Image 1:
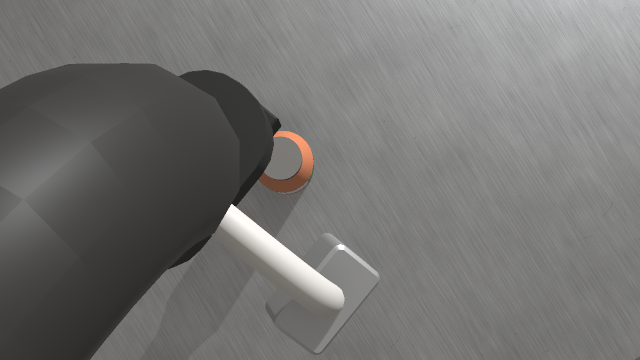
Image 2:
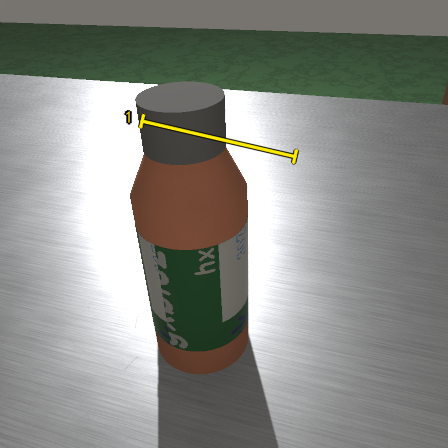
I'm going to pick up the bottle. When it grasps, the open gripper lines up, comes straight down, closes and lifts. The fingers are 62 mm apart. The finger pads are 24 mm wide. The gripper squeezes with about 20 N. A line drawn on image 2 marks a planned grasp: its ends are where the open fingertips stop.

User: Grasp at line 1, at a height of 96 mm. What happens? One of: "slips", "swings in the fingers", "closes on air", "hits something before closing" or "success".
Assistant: success
